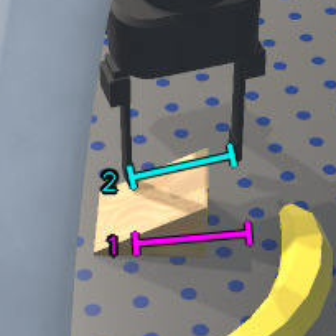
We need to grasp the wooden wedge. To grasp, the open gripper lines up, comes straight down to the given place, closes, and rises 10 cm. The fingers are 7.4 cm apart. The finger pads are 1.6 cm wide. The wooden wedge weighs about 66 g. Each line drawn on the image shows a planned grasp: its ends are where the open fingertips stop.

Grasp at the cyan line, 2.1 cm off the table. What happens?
It slips out of the fingers as they lift.
